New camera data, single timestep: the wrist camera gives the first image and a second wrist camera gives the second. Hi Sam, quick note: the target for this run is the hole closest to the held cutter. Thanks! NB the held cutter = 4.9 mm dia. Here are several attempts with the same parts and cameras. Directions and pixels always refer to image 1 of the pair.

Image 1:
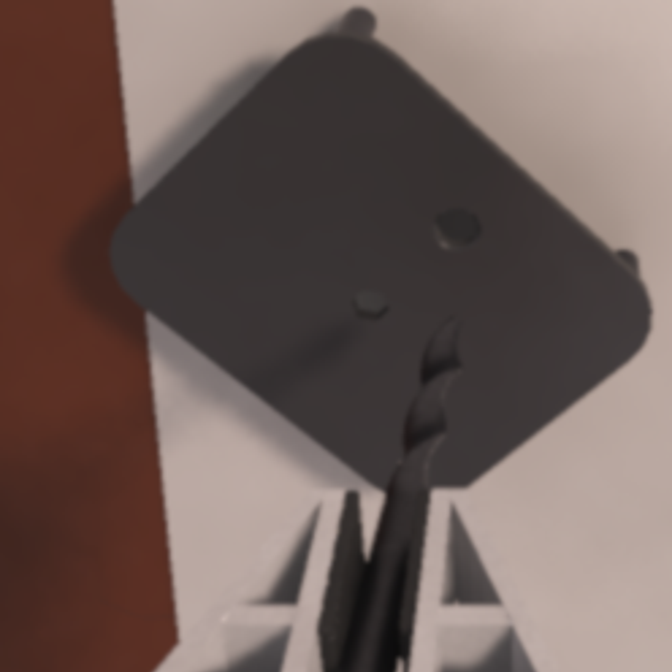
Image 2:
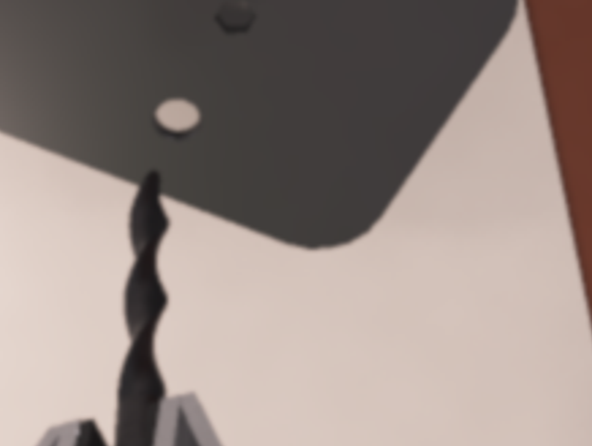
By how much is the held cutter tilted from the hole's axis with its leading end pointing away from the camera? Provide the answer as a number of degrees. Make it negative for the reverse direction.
3
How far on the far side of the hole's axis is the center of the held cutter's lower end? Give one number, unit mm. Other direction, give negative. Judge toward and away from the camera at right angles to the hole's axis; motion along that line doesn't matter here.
3
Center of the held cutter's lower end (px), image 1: x=450, y=330
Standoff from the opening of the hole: 19 mm

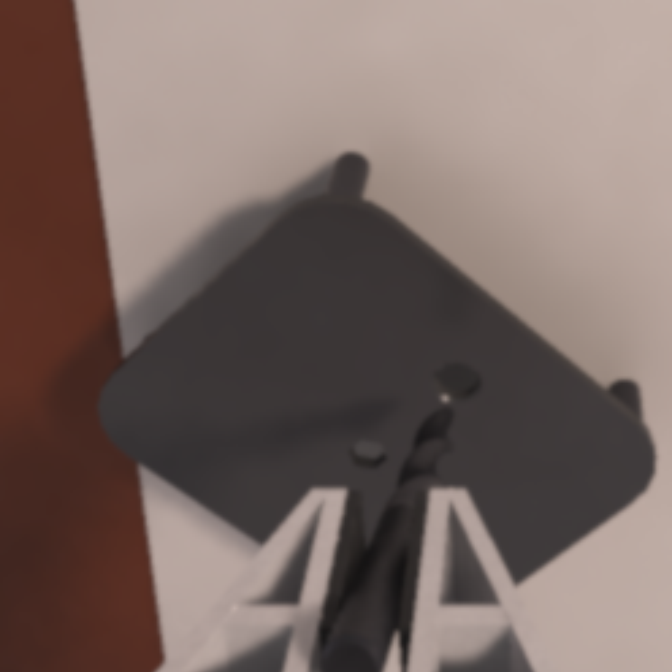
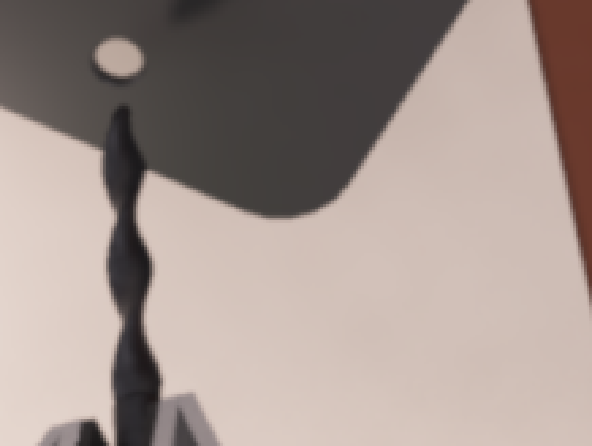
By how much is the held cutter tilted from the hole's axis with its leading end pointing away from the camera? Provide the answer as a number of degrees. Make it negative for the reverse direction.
25
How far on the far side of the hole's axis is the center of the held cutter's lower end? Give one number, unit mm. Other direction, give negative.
-2
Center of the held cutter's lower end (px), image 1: x=441, y=424
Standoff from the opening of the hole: 10 mm

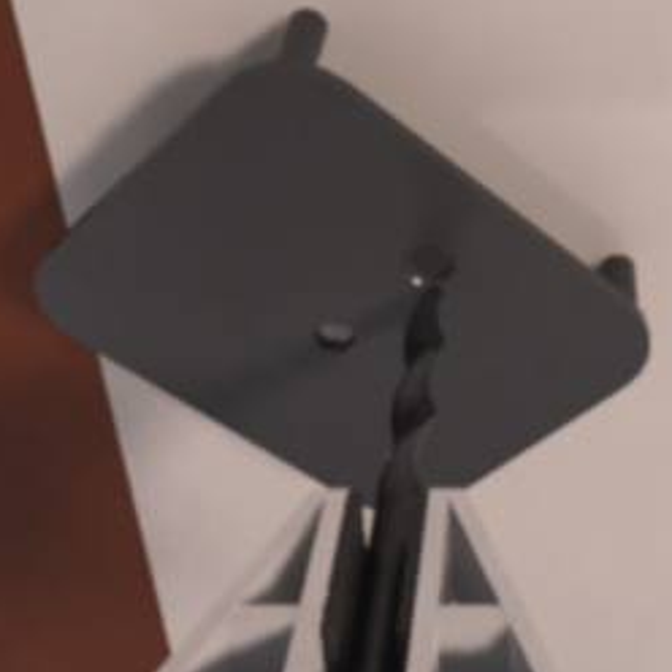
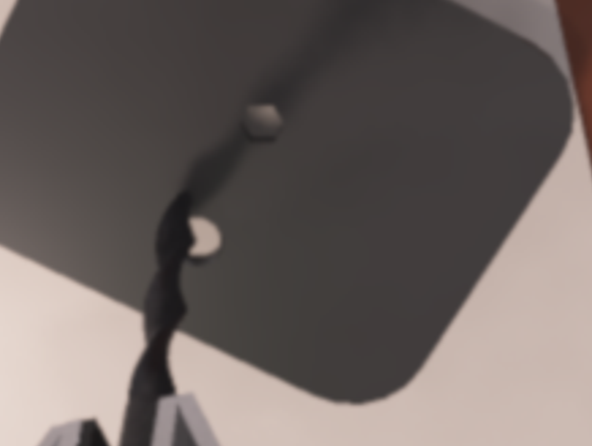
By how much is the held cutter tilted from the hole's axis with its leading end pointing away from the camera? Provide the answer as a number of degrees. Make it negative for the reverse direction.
9
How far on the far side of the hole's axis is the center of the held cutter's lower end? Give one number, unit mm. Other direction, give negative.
5
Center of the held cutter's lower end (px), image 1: x=430, y=300
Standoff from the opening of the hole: 0 mm
